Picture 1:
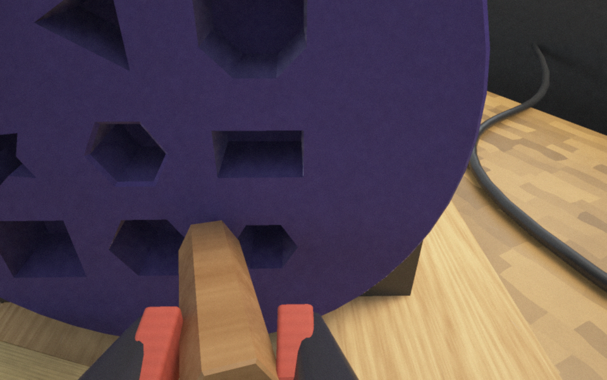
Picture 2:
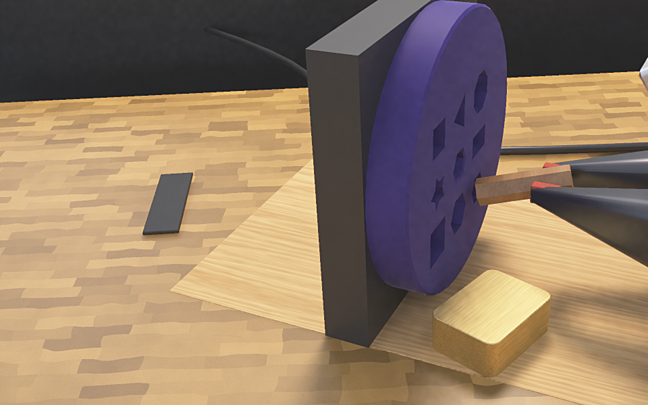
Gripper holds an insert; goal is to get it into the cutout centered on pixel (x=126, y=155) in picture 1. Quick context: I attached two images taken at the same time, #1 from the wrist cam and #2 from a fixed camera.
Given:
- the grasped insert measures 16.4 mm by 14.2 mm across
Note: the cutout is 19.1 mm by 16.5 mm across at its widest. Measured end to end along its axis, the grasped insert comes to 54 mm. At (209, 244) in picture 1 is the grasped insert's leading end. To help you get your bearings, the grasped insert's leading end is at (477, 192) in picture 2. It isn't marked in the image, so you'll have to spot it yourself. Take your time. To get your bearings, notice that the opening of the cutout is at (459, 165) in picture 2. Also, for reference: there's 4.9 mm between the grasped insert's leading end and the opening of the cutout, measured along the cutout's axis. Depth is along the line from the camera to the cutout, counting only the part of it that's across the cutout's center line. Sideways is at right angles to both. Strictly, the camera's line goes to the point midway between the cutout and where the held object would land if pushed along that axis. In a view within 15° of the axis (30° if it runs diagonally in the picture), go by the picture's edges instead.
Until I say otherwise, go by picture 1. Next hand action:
Tilt the insert's tail end 7 degrees to the left and 19 degrees away from the viewer, pivoting on its tip. Shift the insert 28 mm to the left and 14 mm toward the viewer. Then guide it straight in.
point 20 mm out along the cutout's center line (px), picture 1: (93, 201)
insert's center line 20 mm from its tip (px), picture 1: (215, 283)
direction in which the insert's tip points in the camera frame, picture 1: [-0.29, -0.33, 0.90]
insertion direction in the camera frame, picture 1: [-0.03, -0.55, 0.83]
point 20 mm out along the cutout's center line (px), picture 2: (494, 171)
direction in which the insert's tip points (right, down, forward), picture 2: [-0.94, 0.14, 0.32]
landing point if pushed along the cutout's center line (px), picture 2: (469, 190)
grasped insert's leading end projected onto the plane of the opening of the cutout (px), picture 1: (212, 233)
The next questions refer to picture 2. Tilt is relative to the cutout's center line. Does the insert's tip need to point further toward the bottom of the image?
No
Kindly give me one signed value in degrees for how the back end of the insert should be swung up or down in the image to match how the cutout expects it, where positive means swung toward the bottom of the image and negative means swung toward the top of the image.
+19°
